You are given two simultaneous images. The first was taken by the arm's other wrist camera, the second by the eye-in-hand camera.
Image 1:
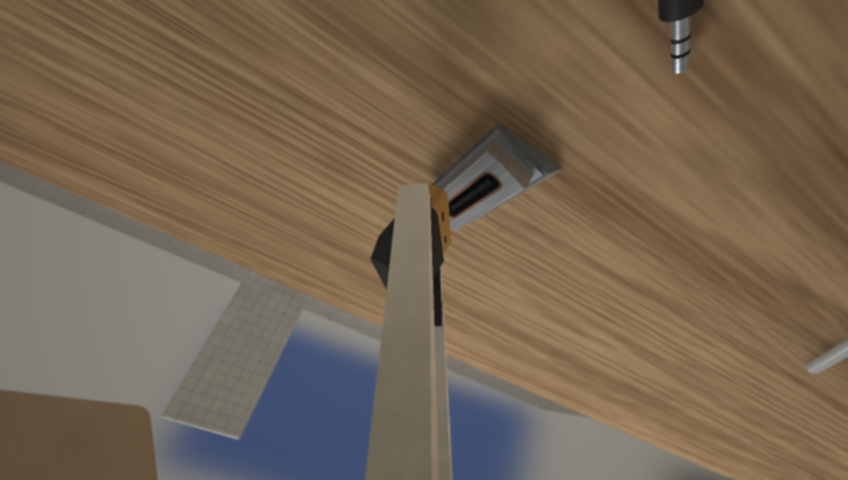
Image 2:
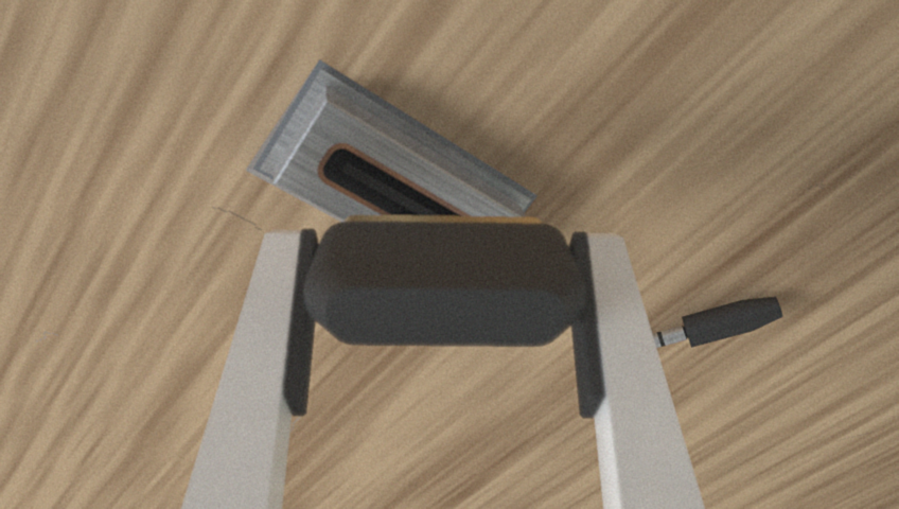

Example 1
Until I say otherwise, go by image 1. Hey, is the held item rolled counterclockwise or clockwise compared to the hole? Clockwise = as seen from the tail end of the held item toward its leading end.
counterclockwise
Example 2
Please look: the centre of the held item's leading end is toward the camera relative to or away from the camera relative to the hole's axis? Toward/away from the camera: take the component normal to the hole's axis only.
toward
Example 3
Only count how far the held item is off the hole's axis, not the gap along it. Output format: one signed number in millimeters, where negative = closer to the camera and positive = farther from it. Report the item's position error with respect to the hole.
-3.4
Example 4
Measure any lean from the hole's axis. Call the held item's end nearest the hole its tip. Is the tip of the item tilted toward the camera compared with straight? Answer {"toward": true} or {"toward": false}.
{"toward": true}
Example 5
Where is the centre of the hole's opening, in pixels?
(468, 197)
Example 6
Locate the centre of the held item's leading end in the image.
(442, 217)
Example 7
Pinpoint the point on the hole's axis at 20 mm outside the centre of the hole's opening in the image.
(443, 233)
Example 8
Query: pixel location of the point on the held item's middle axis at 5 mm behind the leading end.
(434, 227)
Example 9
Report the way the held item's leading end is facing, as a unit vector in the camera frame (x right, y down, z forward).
[0.58, -0.73, 0.36]
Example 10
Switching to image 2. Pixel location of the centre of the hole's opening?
(405, 203)
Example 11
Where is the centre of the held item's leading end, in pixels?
(443, 233)
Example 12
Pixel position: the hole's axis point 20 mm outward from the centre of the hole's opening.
(418, 254)
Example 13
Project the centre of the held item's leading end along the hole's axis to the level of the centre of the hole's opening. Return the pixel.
(429, 192)
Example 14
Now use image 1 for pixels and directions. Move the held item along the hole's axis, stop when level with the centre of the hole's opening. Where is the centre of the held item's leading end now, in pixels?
(464, 187)
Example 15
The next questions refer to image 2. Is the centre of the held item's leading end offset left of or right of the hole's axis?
right
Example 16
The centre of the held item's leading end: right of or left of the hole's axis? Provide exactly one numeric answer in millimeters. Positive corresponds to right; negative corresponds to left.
4.8
